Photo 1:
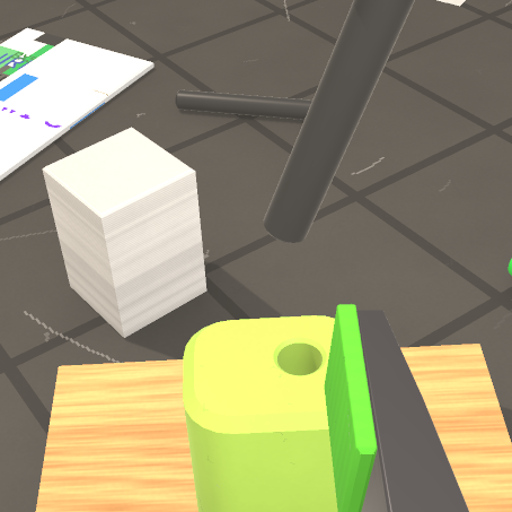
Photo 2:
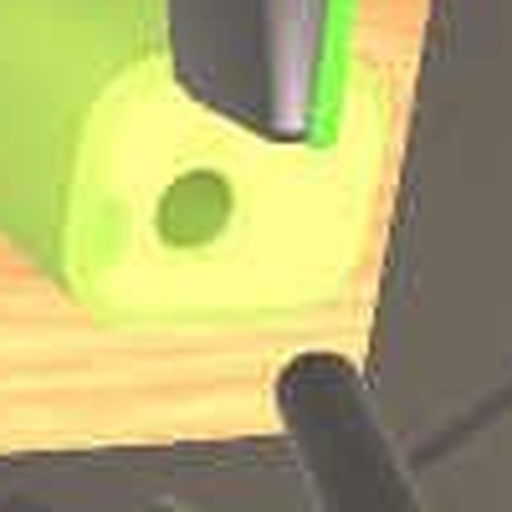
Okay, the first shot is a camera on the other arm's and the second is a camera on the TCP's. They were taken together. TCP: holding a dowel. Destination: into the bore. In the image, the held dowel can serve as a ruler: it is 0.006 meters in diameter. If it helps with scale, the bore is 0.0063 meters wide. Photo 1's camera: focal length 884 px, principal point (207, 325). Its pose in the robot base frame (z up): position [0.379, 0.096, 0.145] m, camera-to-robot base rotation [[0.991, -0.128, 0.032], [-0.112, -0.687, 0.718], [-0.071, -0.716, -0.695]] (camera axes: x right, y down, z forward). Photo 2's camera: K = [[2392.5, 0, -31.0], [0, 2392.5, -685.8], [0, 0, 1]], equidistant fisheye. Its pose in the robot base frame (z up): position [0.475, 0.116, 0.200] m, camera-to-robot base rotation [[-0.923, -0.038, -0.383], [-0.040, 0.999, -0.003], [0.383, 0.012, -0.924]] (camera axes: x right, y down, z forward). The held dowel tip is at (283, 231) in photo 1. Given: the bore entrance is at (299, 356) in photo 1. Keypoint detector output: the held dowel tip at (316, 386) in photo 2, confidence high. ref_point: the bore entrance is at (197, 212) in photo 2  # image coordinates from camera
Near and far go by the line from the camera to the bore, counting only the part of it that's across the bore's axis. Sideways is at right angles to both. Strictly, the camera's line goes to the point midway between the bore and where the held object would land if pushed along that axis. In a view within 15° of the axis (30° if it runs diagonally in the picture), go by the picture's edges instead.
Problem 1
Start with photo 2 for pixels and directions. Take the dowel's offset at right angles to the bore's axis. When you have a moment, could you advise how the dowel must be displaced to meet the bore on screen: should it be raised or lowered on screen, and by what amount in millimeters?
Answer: Raised, 4.9 mm
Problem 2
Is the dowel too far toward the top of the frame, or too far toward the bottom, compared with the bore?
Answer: Too far toward the bottom
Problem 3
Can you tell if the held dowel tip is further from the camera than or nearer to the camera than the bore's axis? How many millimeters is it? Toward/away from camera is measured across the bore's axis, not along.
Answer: 5.2 mm further
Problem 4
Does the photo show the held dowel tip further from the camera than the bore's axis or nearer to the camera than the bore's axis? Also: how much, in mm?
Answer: 5.2 mm further
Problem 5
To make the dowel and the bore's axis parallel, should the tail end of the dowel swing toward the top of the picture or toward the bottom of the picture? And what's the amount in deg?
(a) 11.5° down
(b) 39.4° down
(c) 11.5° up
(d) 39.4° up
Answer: c
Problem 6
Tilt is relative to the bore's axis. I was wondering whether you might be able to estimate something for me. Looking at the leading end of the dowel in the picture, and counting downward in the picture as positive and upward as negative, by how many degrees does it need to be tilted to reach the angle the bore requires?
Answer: +11.5°
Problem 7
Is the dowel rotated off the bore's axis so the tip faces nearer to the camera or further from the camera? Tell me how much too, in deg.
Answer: 16.7° further
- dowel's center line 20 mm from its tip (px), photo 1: (340, 99)
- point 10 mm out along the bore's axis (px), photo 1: (300, 303)
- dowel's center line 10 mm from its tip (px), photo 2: (343, 447)
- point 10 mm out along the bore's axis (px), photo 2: (265, 260)
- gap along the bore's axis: 16.5 mm
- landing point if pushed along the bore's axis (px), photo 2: (202, 299)
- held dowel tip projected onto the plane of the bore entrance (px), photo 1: (284, 321)
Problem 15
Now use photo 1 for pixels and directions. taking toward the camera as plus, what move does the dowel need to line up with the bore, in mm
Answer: +6.9 mm
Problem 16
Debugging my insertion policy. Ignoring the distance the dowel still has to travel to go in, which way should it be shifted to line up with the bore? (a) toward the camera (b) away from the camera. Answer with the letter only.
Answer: a
